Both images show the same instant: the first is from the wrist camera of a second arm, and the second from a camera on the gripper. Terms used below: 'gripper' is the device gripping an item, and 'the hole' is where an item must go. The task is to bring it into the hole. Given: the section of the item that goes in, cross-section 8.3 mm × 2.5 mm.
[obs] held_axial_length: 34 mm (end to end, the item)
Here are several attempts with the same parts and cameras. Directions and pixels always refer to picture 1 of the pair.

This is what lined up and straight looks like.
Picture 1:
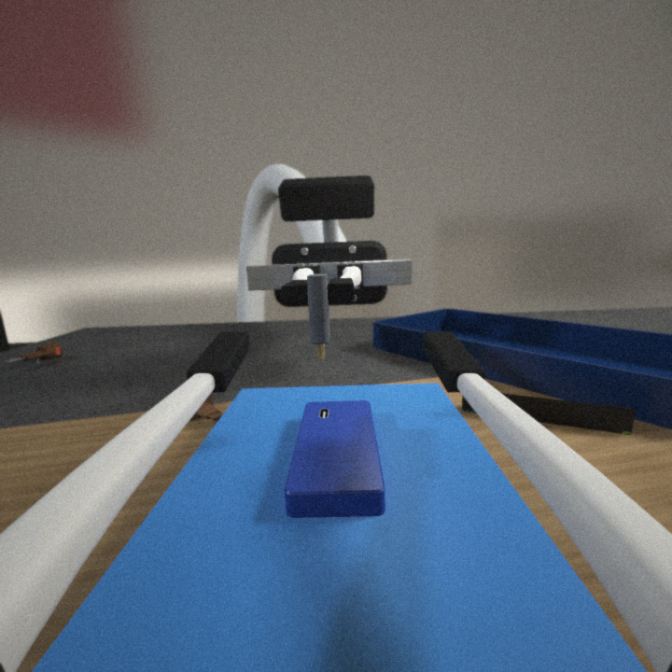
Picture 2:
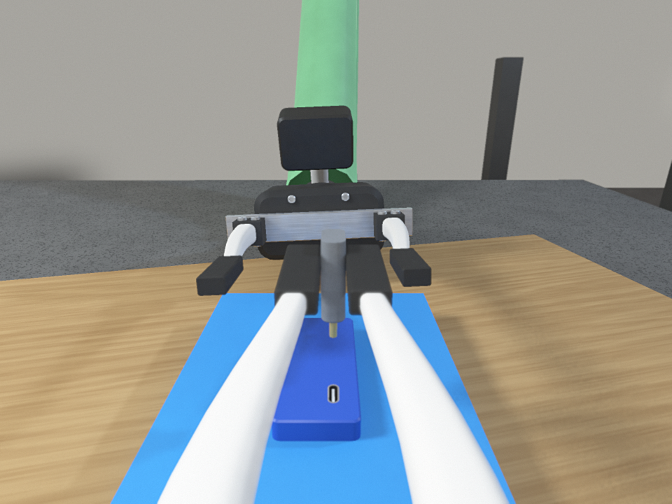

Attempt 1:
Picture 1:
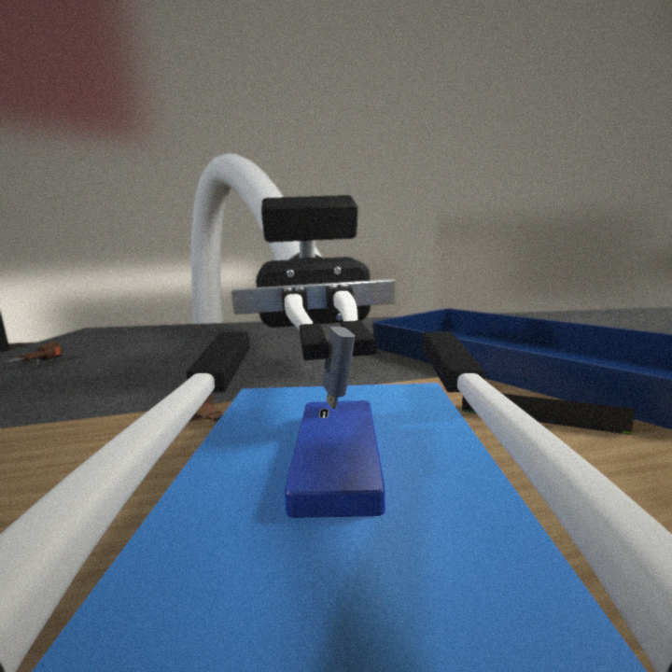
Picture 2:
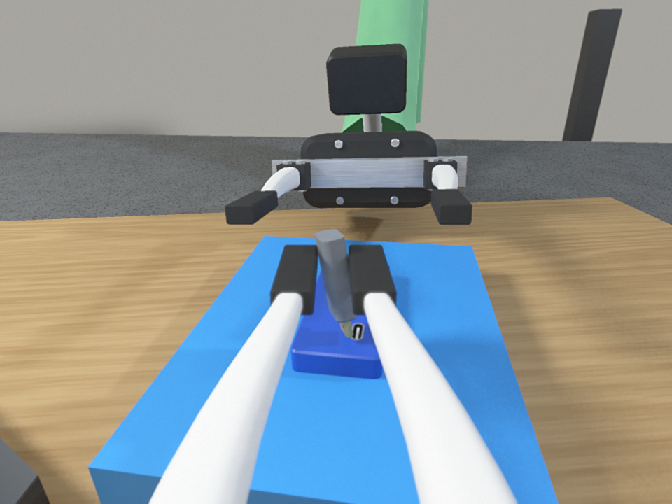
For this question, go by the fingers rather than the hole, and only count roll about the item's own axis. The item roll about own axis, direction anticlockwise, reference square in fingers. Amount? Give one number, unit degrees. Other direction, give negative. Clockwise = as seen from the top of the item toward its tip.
14

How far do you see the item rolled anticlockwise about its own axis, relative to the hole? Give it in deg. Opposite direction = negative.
24

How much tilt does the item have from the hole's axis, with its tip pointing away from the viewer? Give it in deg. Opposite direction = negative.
6

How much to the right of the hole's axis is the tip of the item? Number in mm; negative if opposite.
3.3

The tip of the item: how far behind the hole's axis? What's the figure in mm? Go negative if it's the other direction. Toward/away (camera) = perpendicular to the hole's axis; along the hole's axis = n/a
3.9

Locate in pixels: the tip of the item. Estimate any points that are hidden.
(331, 404)

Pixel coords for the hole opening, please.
(324, 413)

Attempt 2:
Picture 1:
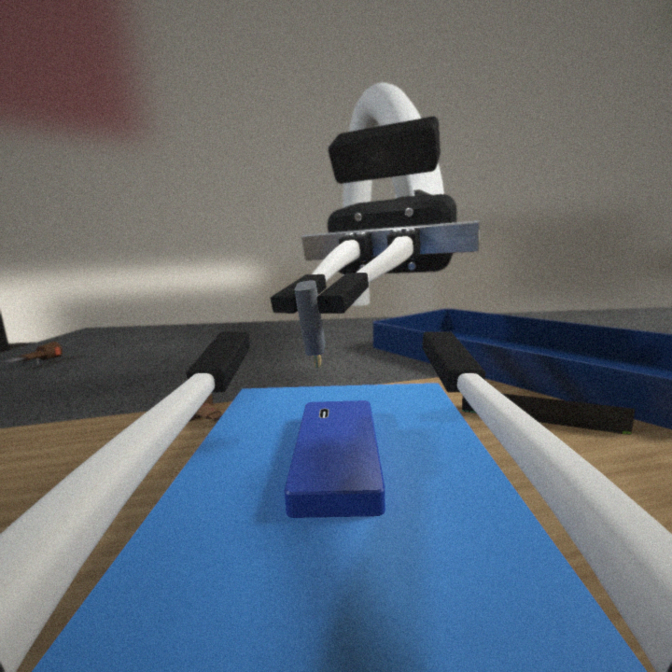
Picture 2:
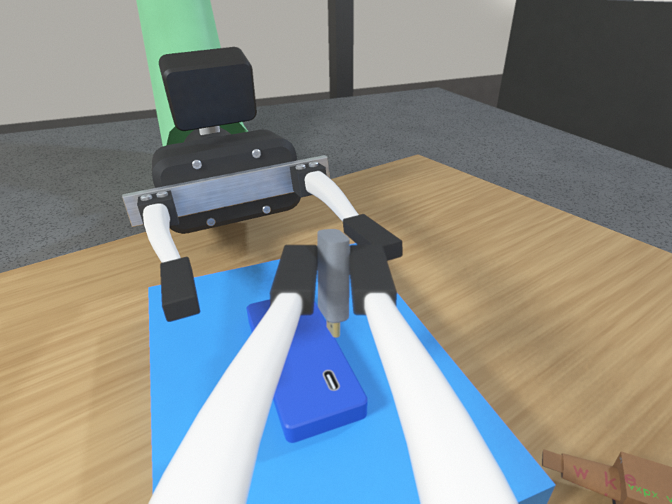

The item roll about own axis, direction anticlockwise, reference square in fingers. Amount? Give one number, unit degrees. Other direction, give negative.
19

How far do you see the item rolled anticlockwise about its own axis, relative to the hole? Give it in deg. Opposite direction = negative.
-1

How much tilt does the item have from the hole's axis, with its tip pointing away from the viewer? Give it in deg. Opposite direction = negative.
10

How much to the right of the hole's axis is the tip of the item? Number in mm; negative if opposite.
-1.4

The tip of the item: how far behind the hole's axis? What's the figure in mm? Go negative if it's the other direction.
-0.3

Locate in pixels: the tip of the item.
(318, 363)

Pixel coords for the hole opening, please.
(324, 413)

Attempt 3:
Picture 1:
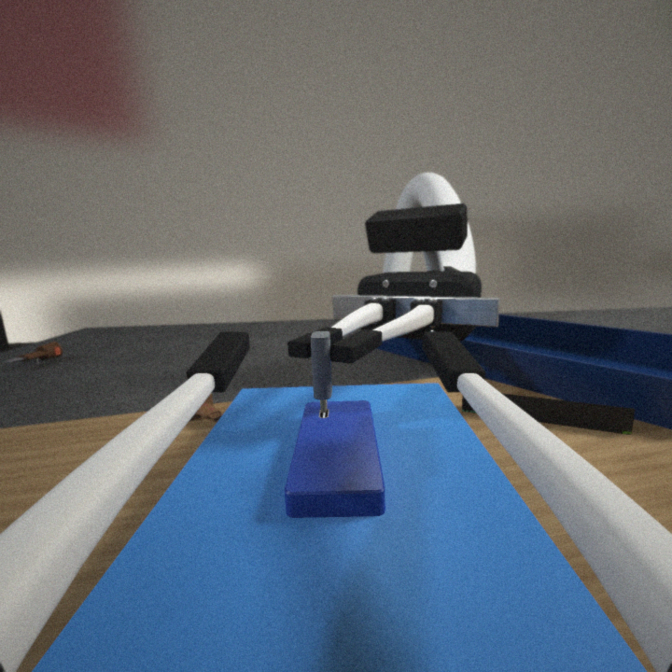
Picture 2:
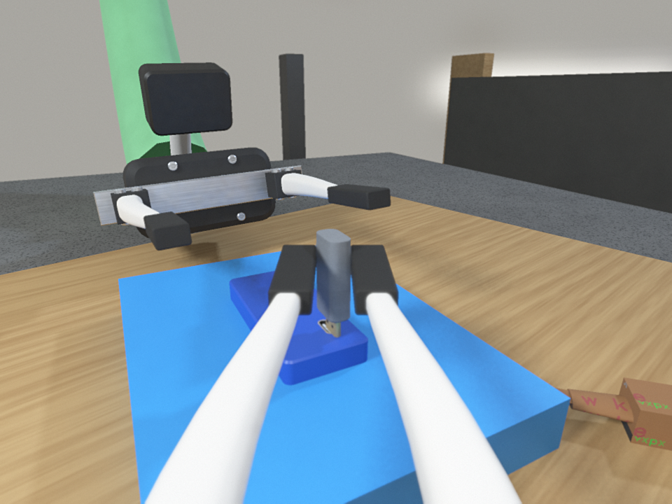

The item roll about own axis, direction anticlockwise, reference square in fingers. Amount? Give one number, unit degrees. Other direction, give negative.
26

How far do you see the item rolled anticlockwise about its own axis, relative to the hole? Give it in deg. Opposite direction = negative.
-1

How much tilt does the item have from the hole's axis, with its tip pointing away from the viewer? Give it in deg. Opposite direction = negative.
0

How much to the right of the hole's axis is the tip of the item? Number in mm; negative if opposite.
0.1

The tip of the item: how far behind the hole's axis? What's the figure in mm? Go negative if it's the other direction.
4.0

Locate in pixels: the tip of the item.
(324, 409)

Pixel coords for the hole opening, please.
(324, 413)

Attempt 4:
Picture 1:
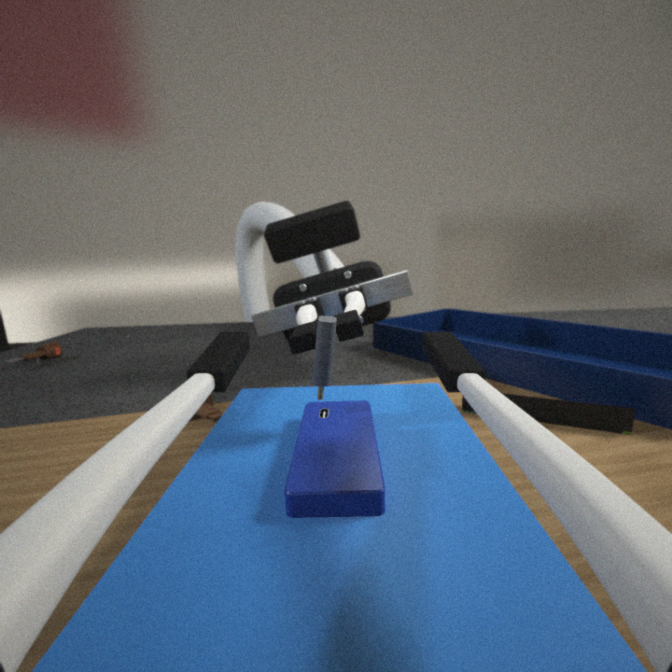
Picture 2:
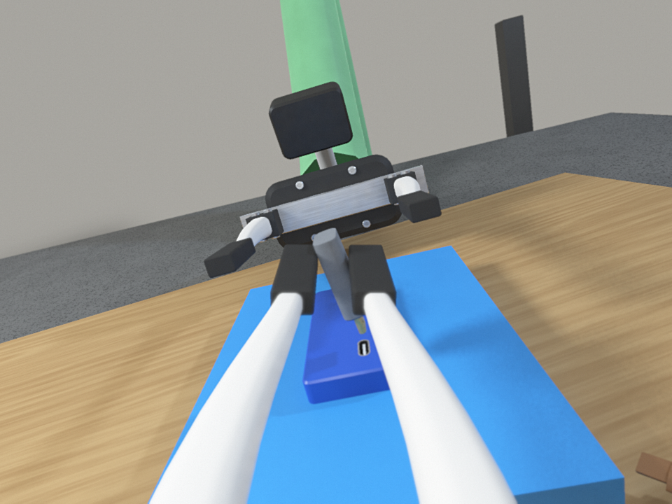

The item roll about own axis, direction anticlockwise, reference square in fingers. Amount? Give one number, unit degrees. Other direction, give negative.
0

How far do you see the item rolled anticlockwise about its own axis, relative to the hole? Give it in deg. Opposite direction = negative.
1

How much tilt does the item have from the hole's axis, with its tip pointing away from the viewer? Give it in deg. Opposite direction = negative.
1

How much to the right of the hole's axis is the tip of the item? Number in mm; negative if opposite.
-1.2

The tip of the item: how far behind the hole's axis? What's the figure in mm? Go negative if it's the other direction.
0.5

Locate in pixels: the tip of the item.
(320, 396)

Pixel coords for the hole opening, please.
(324, 413)

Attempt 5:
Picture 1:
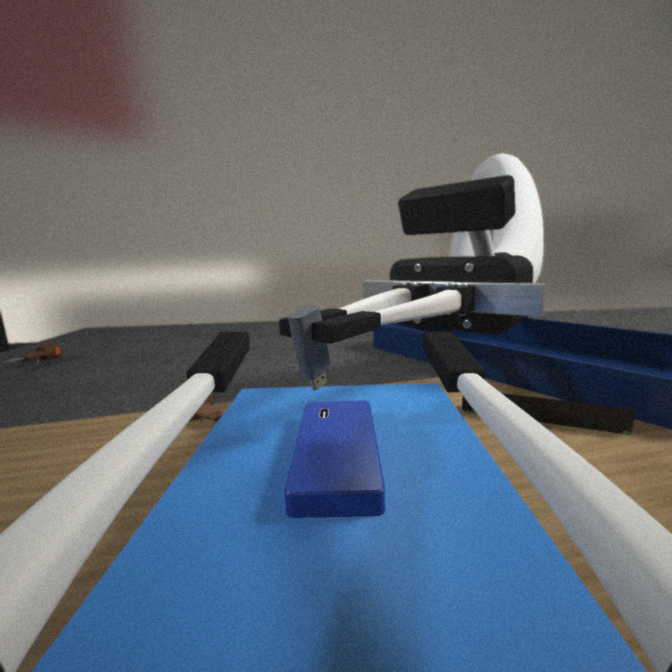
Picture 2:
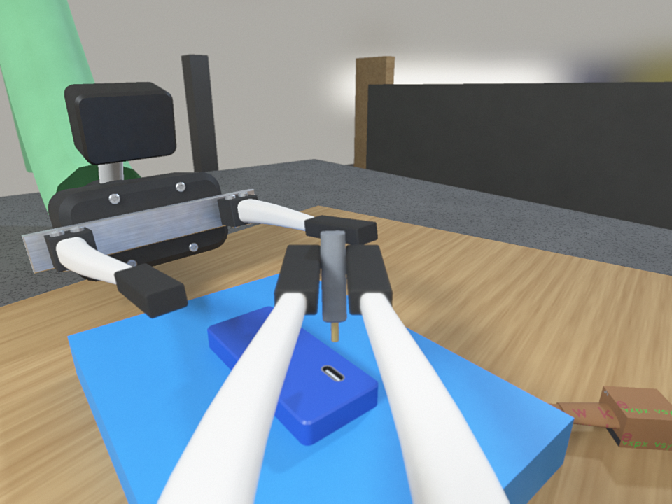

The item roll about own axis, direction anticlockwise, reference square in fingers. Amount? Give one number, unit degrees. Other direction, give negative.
0

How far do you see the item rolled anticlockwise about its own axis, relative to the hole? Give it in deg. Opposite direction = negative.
-39

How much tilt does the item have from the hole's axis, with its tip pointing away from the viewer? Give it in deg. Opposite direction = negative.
11

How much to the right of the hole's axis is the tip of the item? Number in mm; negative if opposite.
-1.3

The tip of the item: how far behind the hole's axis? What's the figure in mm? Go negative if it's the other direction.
-0.2

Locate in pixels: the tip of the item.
(319, 385)

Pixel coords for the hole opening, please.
(324, 413)
